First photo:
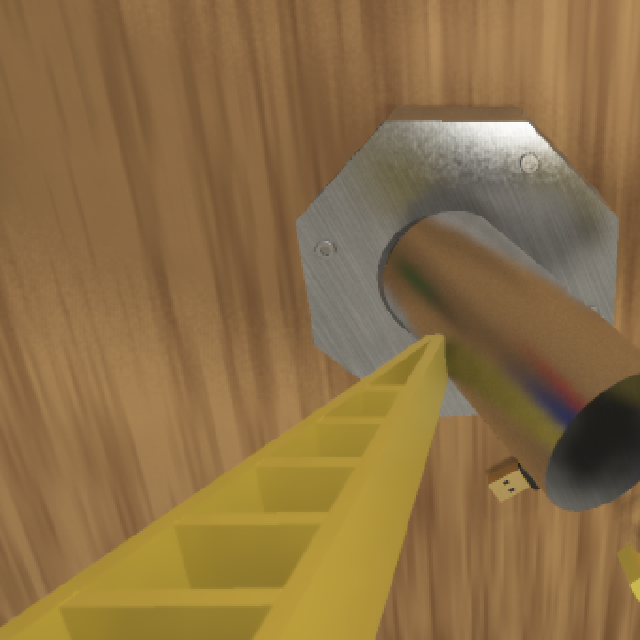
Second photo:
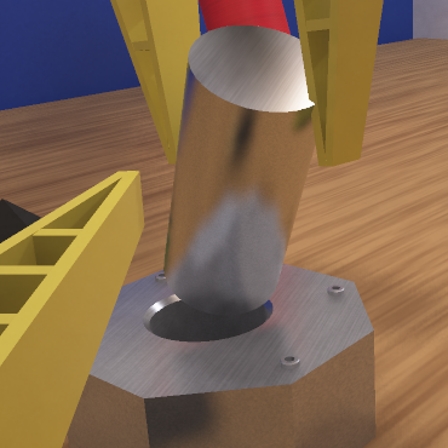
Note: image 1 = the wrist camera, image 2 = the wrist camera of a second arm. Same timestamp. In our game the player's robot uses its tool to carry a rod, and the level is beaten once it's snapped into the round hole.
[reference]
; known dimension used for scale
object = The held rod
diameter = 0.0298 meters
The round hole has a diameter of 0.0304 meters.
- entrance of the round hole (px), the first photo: [448, 281]
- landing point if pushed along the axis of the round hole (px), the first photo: [447, 258]
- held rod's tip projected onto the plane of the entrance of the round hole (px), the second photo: [224, 304]
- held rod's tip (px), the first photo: [446, 272]
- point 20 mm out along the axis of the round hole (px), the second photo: [202, 239]
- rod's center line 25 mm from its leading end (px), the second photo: [235, 201]
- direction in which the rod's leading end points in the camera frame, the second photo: [-0.23, 0.70, 0.68]
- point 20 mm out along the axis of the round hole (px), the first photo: [446, 312]

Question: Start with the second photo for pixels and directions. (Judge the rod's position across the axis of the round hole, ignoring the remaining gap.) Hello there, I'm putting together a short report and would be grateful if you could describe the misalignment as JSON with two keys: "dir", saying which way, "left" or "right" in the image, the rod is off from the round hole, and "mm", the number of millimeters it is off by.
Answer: {"dir": "right", "mm": 4.3}
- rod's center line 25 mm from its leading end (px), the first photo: [501, 327]

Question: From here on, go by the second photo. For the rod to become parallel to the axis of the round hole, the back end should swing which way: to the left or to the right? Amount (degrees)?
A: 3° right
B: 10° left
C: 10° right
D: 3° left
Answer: B

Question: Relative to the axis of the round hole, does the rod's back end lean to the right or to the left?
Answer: right

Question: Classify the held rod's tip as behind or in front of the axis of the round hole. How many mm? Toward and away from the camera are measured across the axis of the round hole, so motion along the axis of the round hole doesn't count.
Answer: 3.9 mm behind

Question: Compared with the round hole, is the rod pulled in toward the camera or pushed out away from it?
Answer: Pushed out

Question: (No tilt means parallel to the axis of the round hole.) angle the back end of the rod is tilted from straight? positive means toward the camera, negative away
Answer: +29°
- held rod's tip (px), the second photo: [222, 269]
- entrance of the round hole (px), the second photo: [208, 312]
